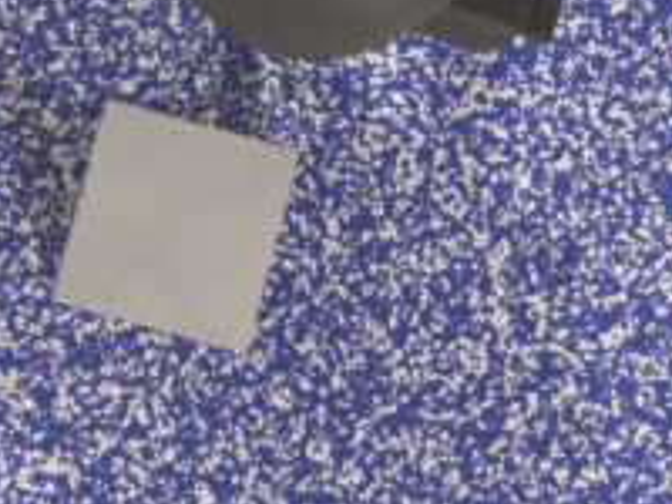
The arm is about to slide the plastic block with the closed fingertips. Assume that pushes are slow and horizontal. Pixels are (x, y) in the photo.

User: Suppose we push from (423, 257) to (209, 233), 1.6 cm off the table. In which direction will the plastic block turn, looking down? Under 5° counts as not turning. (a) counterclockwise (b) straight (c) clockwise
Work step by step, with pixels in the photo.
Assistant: In the photo, it goes mostly left.
The center of mass is at (169, 229).
The push's line passes through the center of mass.
Pushing left, through the center of mass, slides it with almost no turn.
Answer: b
